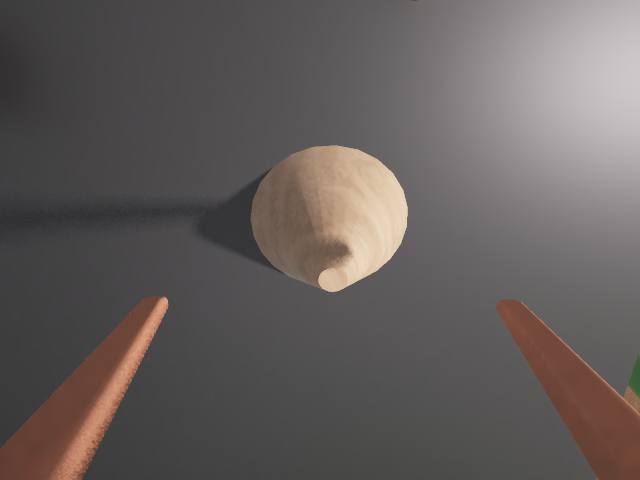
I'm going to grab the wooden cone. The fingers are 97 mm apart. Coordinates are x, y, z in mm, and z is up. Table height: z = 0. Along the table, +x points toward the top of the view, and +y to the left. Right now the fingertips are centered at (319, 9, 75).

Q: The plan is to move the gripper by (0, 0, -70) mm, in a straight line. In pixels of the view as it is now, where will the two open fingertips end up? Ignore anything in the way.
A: (219, 202) and (434, 205)

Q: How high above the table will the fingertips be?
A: 6 mm

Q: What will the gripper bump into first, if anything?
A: Nothing

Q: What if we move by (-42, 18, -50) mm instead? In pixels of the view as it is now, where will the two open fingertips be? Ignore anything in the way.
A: (184, 304) and (394, 305)
